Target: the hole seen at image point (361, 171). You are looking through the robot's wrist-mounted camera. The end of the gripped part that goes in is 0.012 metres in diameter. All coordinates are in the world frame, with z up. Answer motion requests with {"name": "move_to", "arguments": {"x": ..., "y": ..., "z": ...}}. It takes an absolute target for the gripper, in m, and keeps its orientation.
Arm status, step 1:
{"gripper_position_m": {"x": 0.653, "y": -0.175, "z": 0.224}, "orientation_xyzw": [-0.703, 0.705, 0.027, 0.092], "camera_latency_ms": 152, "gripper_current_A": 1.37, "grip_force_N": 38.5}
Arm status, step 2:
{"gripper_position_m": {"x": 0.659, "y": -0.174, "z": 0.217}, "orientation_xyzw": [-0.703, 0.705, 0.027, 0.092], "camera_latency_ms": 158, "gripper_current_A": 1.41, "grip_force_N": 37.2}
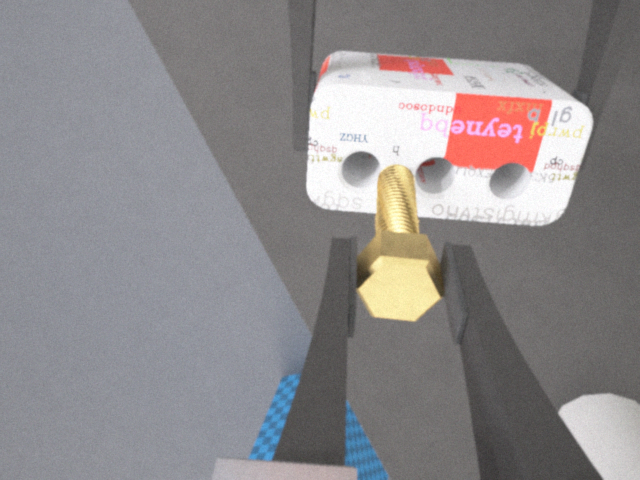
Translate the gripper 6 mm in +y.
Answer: {"name": "move_to", "arguments": {"x": 0.659, "y": -0.168, "z": 0.217}}
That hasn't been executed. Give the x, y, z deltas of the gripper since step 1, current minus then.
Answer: {"x": 0.006, "y": 0.001, "z": -0.007}
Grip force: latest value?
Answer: 37.2 N
